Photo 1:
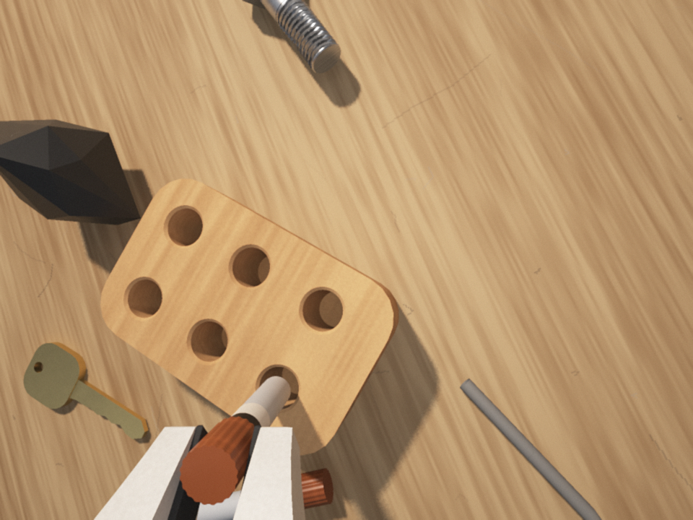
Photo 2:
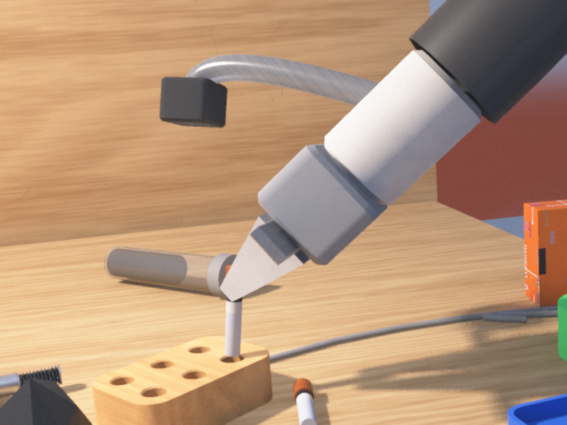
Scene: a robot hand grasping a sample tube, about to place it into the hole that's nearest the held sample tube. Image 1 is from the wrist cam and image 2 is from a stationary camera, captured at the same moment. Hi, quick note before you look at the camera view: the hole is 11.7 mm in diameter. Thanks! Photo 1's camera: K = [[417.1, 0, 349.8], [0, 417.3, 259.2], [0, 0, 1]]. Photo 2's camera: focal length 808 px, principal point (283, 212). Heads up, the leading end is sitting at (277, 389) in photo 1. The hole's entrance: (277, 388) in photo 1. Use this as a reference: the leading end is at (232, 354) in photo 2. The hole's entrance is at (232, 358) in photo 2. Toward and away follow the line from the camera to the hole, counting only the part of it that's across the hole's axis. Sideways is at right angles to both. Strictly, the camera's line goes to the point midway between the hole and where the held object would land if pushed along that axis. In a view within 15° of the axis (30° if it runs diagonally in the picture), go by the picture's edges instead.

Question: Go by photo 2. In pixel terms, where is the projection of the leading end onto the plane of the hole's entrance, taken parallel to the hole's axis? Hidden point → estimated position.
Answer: (232, 357)
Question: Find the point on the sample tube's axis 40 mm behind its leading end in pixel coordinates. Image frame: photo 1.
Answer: (221, 459)
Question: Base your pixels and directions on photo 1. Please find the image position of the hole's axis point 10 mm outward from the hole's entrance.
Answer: (264, 396)
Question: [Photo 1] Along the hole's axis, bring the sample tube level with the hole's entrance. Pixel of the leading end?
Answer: (279, 388)
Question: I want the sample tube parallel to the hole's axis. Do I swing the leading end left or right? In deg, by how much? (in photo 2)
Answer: right, 7°
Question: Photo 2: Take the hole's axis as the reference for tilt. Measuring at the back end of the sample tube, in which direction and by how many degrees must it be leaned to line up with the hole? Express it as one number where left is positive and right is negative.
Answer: +7°
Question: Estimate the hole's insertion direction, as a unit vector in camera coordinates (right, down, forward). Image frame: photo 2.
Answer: [0.07, 0.98, 0.18]
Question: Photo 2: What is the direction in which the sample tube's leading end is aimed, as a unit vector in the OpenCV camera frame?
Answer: [-0.04, 0.99, 0.11]
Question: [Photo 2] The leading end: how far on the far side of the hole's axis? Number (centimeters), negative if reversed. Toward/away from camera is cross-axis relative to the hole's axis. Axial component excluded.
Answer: 0.04
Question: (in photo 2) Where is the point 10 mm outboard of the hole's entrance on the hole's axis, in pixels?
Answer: (230, 339)
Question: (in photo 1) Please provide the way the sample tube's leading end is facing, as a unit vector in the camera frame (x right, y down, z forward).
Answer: [0.08, 0.00, 1.00]
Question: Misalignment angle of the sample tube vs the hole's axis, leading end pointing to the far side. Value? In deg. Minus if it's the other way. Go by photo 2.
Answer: -4
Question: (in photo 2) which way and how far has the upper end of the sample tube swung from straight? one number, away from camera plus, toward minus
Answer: +4°
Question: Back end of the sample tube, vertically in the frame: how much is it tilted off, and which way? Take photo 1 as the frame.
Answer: 8°, down
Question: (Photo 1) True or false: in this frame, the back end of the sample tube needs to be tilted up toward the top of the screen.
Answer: True
